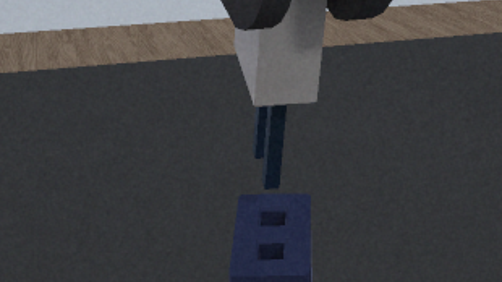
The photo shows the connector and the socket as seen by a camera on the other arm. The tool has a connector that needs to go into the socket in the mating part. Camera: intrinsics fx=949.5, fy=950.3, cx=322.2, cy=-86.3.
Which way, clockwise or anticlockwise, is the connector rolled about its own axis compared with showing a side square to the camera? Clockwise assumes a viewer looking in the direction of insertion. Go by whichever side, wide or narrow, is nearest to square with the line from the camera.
Anticlockwise
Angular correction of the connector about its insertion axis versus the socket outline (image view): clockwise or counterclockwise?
clockwise
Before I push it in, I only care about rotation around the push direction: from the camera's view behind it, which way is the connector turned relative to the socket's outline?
Counterclockwise
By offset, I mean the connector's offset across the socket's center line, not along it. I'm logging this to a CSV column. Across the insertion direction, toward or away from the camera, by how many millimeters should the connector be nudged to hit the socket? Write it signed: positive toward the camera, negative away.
6
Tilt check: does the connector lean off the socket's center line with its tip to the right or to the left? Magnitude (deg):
5.8° left
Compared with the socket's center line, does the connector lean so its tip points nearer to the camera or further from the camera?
Further
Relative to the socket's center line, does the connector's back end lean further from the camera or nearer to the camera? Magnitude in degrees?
3.5° nearer
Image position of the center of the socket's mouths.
[272, 232]
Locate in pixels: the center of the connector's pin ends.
[265, 168]
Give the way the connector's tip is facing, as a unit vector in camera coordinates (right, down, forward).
[-0.09, 0.92, 0.37]
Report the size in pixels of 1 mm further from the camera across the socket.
6.4
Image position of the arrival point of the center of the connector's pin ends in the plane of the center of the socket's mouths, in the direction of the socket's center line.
[266, 194]
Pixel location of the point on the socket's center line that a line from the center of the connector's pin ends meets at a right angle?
[271, 205]
